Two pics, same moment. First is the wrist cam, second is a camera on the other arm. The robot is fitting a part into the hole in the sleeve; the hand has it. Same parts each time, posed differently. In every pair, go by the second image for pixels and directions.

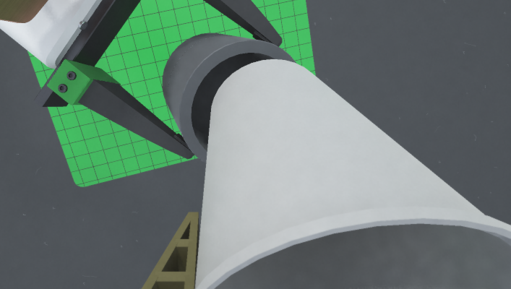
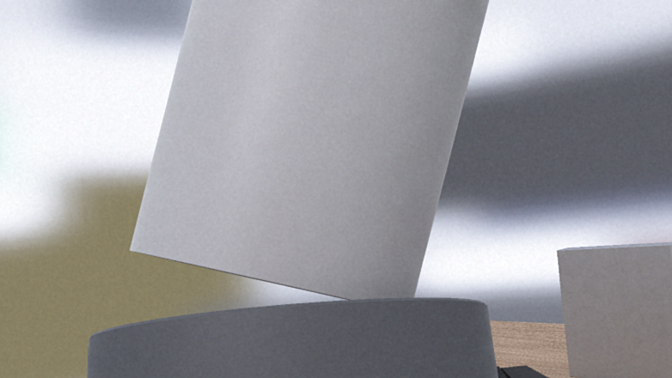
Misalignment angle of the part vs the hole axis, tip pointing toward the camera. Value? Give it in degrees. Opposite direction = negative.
-8
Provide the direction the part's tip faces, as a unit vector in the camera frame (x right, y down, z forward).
[-0.22, 0.96, -0.17]

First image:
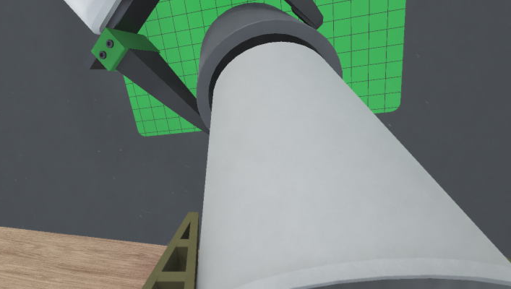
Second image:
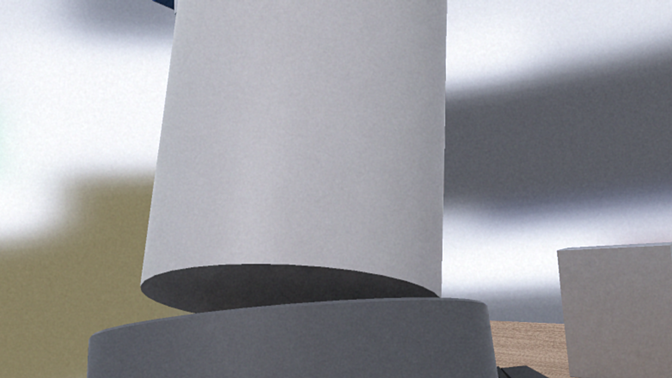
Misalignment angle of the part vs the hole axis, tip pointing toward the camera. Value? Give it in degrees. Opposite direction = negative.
5
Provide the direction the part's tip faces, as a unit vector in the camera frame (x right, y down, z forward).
[-0.02, 0.93, -0.36]

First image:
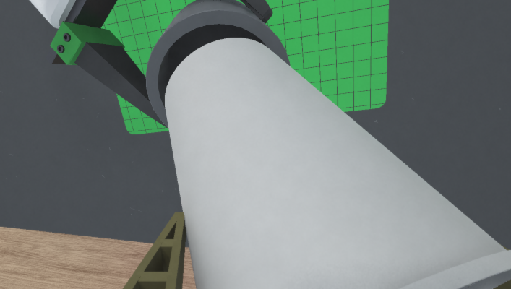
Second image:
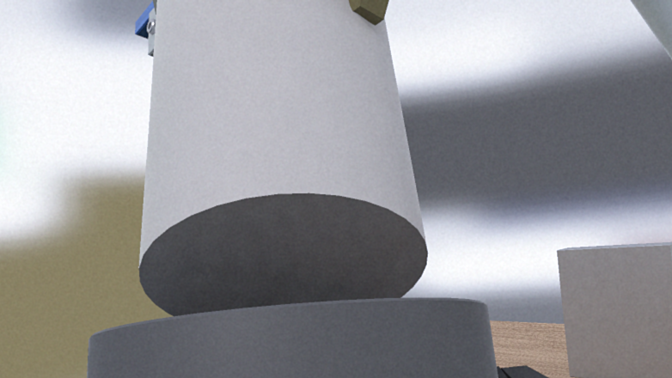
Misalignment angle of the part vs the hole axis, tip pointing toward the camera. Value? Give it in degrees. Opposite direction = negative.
19
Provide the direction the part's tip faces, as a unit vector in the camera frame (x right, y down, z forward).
[0.15, 0.81, -0.56]

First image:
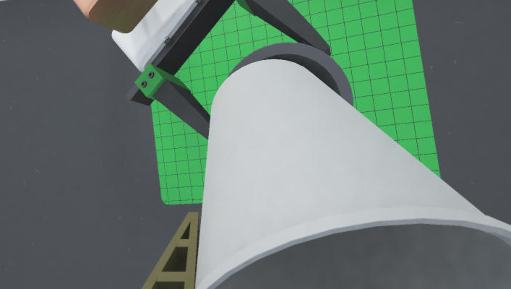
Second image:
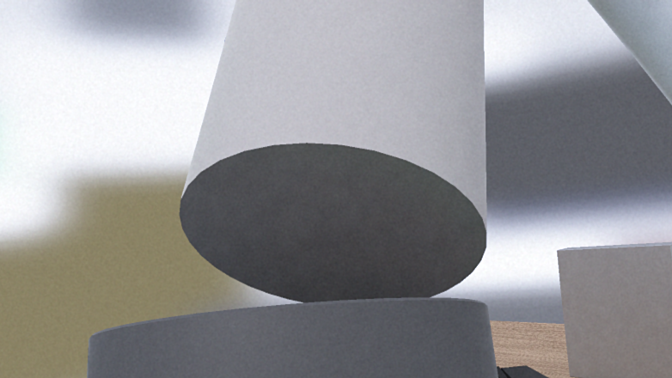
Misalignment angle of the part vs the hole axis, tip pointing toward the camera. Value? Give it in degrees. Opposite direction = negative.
18
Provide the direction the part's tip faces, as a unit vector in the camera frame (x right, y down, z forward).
[-0.06, 0.82, -0.56]
